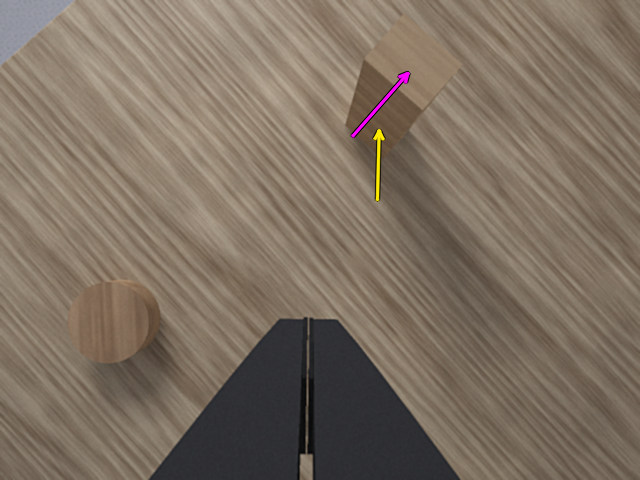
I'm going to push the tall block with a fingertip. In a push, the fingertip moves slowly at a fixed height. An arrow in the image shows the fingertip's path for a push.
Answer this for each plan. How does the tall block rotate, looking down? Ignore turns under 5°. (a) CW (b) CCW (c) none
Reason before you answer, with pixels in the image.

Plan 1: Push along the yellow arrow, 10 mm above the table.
Center of mass: (391, 101)
Path: (377, 199) to (379, 130)
The line of the push goes through the center of mass.
The fingertip meets that side 40° from head-on, so it slides along it, and the force ends up right of the center of mass.
That turns it counterclockwise.
Answer: b
